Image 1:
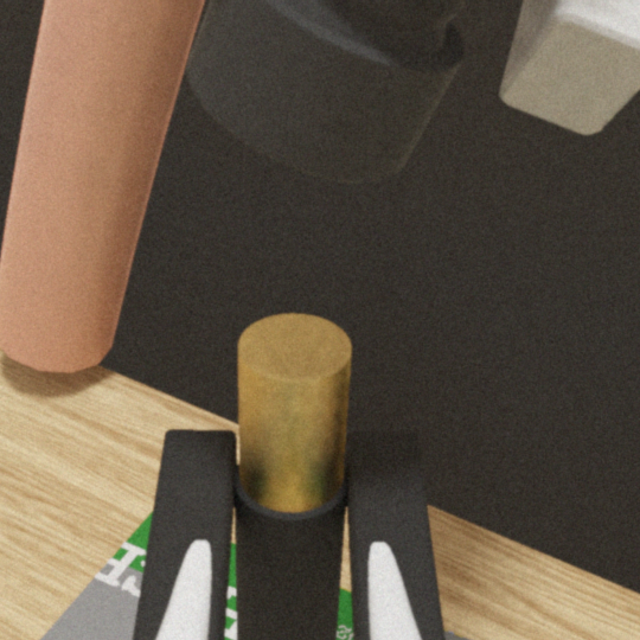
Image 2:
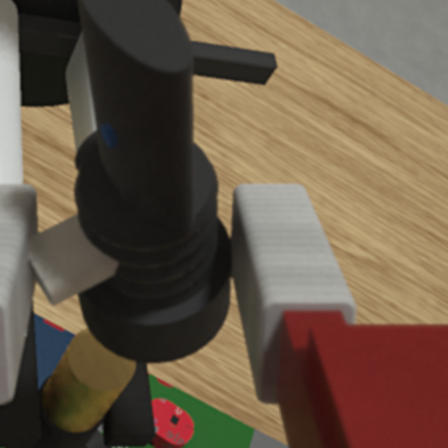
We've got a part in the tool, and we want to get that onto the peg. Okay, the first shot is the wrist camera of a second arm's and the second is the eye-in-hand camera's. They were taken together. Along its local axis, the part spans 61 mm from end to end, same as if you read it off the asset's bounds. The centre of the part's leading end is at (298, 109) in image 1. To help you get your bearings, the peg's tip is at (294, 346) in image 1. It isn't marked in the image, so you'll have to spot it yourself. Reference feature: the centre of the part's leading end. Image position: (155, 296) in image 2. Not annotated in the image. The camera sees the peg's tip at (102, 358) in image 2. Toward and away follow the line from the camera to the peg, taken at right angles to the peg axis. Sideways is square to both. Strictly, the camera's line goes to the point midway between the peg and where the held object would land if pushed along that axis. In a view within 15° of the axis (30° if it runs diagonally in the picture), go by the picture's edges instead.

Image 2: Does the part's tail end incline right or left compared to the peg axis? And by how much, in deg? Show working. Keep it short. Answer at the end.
Leading end at (155, 296)
50 mm back along its center line: (137, 81)
If it were straight, that would be at (291, 96)
The difference has a component of 134.7 px left
At about 8.39 px/mm, that's 134.7 / 8.39 = 16.1 mm
Its tail end leans asin(16.1 / 50) = 19° that way, so its leading end points right
Answer: Left, 19°

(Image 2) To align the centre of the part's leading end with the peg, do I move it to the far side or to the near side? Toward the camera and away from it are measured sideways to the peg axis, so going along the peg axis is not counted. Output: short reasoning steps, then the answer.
Image 2: leading end at (155, 296), peg at (102, 358)
Image 1: leading end at (298, 109), peg at (294, 346)
Let g be the gap along the axis, d the offset away from image 2's camera, and s the offset to the right in image 2
s ≈ 1.6 mm
In image 2 it looks 12.9 mm out along the axis: 0.51 g + 0.86 d - 0.01 s = 12.9
In image 1 it looks 24.3 mm out along the axis: 0.8 g - 0.49 d + 0.35 s = 24.3
Solving: g = 28.5 mm, d = -1.9 mm
Answer: Far side

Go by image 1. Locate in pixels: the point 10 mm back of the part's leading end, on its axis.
(338, 23)

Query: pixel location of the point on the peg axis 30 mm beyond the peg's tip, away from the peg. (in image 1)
(301, 107)

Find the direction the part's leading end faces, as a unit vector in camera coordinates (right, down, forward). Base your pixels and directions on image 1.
[-0.38, 0.70, 0.60]

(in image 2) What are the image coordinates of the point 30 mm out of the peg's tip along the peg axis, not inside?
(154, 279)

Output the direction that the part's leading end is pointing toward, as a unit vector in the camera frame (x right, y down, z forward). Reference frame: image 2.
[0.06, 0.58, 0.81]

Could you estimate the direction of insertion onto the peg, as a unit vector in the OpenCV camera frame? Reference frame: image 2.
[-0.31, 0.55, 0.78]

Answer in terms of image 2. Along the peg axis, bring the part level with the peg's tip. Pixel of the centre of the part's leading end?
(104, 369)

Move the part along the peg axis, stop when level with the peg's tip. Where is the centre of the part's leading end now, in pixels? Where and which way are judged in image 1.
(292, 334)
